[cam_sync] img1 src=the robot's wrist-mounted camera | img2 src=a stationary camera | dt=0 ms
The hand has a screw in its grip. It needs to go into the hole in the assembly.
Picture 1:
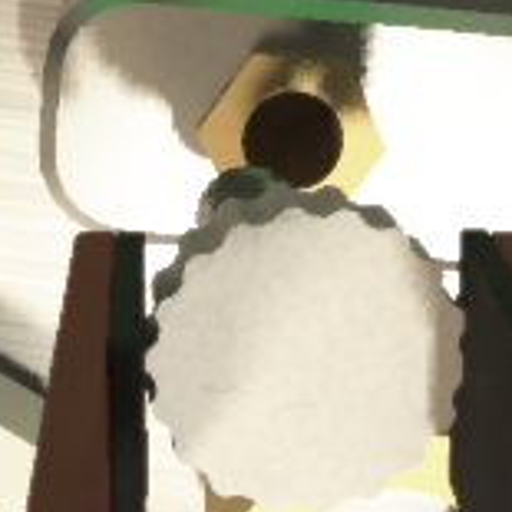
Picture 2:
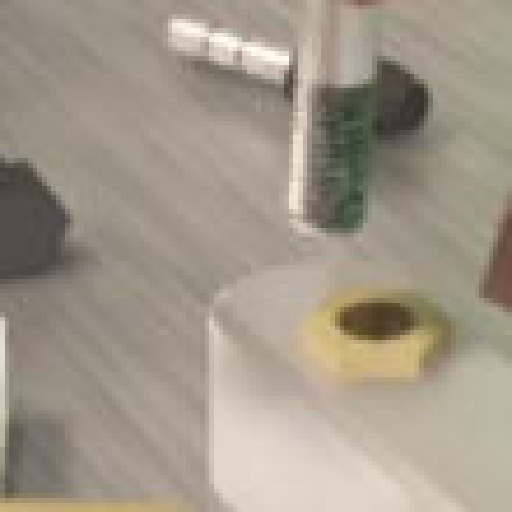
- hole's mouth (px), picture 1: (292, 141)
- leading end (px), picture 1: (244, 214)
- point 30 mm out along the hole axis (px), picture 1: (314, 220)
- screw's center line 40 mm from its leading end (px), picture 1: (301, 349)
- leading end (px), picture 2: (327, 219)
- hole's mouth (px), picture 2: (376, 320)
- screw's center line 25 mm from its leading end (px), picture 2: (339, 41)
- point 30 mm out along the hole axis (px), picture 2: (380, 106)
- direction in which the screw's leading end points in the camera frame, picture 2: [-0.09, 0.90, 0.43]
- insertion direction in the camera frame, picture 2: [-0.04, 0.92, 0.38]
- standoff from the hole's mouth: 13 mm
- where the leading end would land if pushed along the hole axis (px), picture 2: (326, 313)
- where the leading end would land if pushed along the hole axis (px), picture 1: (239, 179)
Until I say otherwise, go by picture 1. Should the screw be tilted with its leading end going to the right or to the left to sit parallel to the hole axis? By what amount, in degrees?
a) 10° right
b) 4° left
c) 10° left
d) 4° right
d
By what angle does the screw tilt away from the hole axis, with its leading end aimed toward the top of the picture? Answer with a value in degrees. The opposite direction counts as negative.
-1
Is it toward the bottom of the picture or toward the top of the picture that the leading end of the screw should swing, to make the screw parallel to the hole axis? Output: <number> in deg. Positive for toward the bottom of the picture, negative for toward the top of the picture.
-1
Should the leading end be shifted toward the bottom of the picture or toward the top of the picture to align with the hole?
up
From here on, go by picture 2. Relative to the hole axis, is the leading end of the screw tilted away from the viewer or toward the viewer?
away
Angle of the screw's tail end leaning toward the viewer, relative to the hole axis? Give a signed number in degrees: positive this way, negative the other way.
+3
